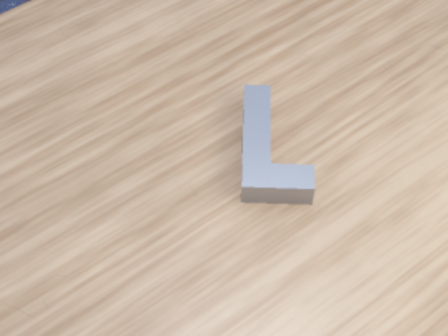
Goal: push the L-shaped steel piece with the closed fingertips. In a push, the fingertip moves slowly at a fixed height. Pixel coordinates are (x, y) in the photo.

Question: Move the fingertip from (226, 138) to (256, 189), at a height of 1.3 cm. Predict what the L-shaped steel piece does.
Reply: It slides, and turns counterclockwise by about 15° (seen from above).
